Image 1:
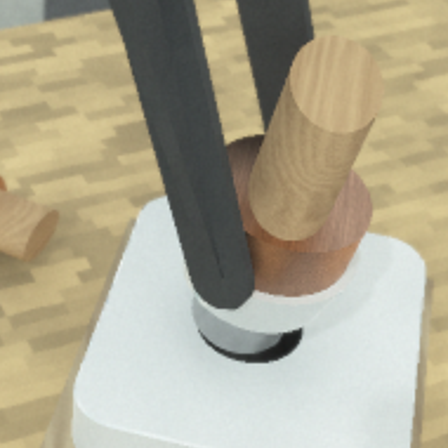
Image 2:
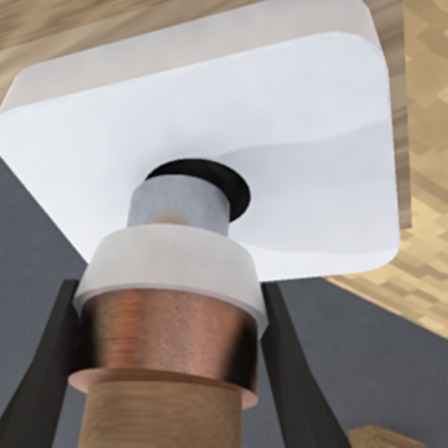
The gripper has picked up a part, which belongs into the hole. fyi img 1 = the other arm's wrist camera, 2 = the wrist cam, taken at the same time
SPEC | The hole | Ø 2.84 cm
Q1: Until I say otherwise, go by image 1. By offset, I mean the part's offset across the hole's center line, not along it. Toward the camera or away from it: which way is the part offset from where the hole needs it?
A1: Toward
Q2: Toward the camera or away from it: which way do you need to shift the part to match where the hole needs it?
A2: Away
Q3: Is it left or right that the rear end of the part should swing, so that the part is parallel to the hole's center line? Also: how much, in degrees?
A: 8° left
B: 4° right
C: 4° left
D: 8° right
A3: A
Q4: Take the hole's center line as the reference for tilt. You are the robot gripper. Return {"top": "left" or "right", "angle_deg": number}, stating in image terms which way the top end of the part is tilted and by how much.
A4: {"top": "right", "angle_deg": 8}
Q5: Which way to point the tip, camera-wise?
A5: Toward the camera.
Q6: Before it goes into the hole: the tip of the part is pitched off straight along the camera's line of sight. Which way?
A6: Away from the lens
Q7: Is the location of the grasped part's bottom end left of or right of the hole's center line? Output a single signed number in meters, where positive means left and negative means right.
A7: 0.0035
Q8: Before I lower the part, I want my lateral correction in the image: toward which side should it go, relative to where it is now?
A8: The right.
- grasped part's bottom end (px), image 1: (236, 317)
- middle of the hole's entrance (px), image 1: (249, 323)
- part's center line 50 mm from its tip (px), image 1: (297, 175)
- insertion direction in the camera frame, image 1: [-0.03, 0.66, 0.75]
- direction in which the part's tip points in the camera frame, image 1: [-0.16, 0.59, 0.79]
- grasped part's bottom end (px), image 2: (179, 201)
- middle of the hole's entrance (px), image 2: (195, 196)
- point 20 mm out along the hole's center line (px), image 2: (190, 261)
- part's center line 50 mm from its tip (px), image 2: (159, 417)
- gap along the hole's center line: 0.0039 m
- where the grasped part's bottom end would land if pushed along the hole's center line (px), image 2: (181, 189)
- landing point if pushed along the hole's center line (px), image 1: (234, 328)
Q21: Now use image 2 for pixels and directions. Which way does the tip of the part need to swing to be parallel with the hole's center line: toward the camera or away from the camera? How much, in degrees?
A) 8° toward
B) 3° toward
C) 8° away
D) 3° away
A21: C
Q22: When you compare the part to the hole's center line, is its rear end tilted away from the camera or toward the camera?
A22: away
